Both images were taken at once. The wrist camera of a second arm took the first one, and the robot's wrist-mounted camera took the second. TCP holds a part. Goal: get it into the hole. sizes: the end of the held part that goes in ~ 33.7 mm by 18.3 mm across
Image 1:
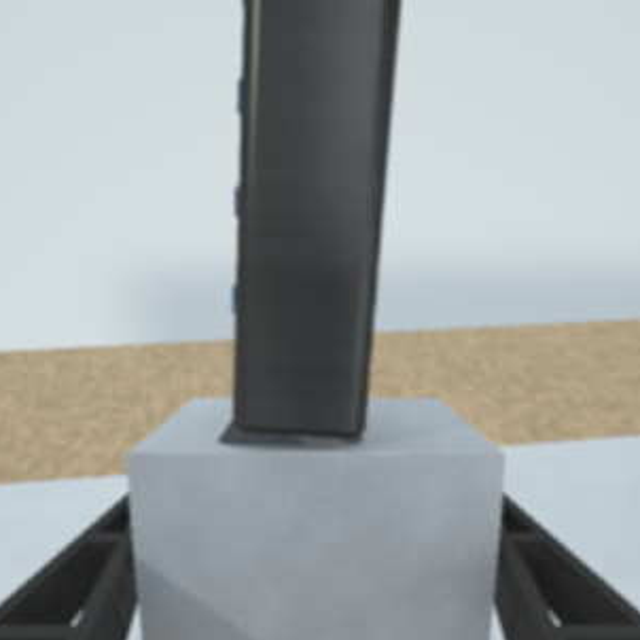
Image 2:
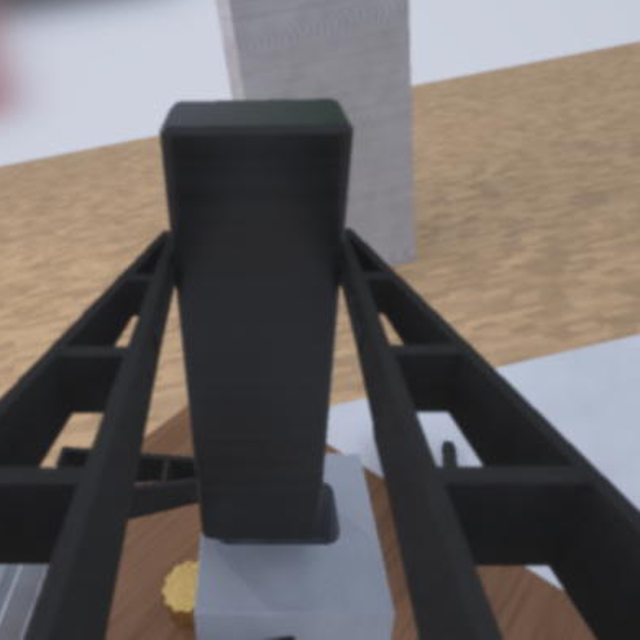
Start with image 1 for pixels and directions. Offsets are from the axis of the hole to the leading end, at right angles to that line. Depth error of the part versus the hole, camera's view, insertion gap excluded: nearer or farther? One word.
nearer
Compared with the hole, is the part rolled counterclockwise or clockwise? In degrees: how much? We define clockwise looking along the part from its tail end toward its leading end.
0.0 degrees
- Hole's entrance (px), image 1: (293, 423)
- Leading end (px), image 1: (300, 417)
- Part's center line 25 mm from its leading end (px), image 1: (310, 246)
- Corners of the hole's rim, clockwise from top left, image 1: (240, 406), (352, 406), (365, 446), (213, 446)
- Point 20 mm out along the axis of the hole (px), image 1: (292, 294)
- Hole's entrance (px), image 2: (276, 511)
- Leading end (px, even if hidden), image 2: (259, 510)
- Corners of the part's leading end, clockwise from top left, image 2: (209, 487), (310, 487), (315, 537), (205, 536)
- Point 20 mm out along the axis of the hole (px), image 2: (276, 464)
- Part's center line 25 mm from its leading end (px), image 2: (259, 455)
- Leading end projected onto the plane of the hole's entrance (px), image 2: (260, 514)
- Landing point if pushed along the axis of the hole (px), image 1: (300, 428)
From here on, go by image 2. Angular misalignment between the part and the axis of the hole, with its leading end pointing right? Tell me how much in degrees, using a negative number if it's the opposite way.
-0.3
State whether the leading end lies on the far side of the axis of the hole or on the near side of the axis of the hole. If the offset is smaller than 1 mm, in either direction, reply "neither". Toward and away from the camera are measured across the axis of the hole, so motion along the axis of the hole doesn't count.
Near side
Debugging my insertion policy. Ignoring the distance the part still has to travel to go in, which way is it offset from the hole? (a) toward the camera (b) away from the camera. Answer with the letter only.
a
